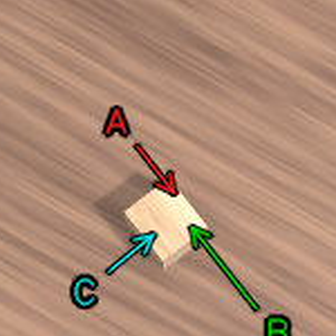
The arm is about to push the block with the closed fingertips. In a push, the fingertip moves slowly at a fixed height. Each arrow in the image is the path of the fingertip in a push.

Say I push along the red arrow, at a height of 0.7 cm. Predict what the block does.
It slides, and turns clockwise by about 25° (seen from above).
